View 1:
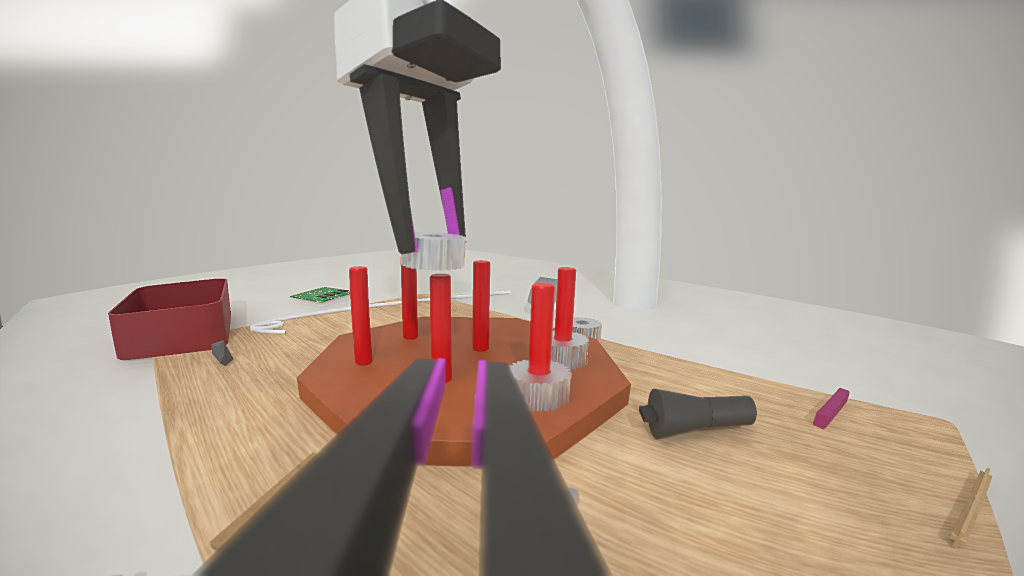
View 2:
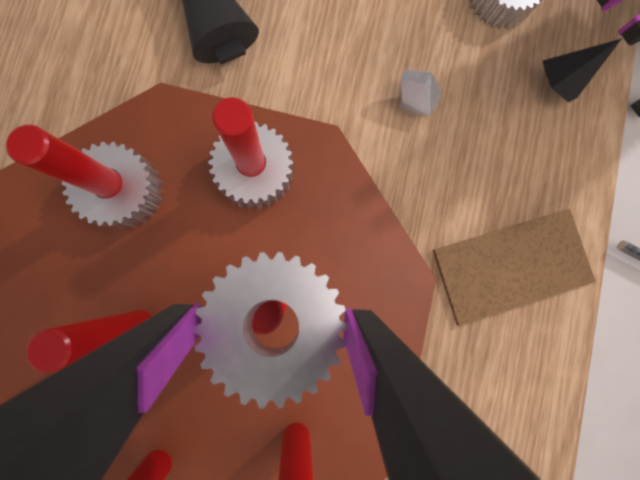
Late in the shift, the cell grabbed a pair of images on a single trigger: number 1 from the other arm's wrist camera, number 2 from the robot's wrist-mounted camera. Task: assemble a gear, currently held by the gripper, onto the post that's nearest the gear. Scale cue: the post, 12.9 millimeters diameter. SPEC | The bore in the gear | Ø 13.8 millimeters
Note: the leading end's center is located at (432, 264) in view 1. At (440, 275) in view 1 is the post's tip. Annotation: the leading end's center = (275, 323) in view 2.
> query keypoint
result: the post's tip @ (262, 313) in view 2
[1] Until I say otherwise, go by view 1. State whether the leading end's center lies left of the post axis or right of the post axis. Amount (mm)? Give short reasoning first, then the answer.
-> Leading end at (432, 264), post at (440, 275)
Gap along the axis ≈ 6.7 mm
Pushed straight on, it lands at (432, 275)
Its miss has a component of 7.6 px left
Scale that way ≈ 1.67 px/mm
Offset = 7.6 / 1.67 = 4.6 mm
Answer: Left, 4.6 mm
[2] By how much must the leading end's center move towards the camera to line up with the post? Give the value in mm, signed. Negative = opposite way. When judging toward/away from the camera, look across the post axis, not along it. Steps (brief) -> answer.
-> Leading end at (432, 264), post at (440, 275)
Gap along the axis ≈ 6.7 mm
Pushed straight on, it lands at (432, 275)
Its miss has a component of 0.7 px towards the camera
Scale that way ≈ 0.3 px/mm
Offset = 0.7 / 0.3 = 2.3 mm
Answer: -2.3
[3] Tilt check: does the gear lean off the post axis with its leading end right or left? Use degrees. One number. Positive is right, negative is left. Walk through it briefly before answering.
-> Leading end at (432, 264)
10 mm back along its center line: (433, 247)
If it were straight, that would be at (432, 247)
The difference has a component of 0.8 px right
At about 1.7 px/mm, that's 0.8 / 1.7 = 0.5 mm
Its back end leans asin(0.5 / 10) = 3° that way, so its leading end points left
Answer: -3
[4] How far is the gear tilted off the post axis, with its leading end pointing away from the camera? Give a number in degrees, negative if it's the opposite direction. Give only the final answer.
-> +1
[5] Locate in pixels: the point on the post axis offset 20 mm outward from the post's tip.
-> (440, 241)
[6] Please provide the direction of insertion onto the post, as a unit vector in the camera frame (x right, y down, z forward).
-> [-0.03, 0.98, 0.21]
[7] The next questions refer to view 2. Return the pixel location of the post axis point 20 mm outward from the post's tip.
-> (254, 321)
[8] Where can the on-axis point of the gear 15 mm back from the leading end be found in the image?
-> (271, 327)
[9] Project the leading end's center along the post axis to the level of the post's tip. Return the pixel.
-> (277, 320)
